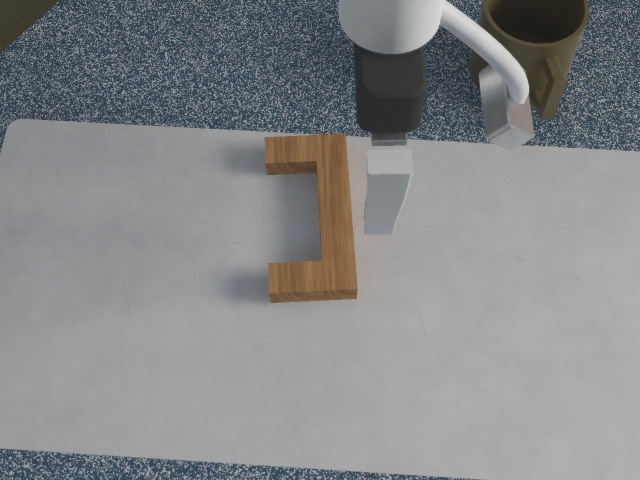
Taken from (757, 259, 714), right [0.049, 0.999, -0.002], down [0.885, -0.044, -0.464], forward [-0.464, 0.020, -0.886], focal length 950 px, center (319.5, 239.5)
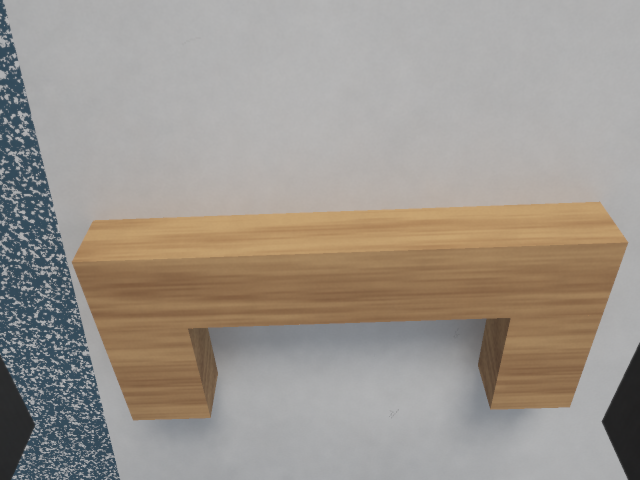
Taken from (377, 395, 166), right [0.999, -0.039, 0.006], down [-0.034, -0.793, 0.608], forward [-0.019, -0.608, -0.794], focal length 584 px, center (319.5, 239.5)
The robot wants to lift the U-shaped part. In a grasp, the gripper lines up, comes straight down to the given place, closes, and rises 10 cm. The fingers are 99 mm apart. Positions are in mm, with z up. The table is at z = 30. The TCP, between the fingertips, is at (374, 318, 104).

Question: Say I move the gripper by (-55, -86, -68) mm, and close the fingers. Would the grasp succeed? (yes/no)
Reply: yes

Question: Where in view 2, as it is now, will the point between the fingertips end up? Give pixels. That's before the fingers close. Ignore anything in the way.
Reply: (170, 388)
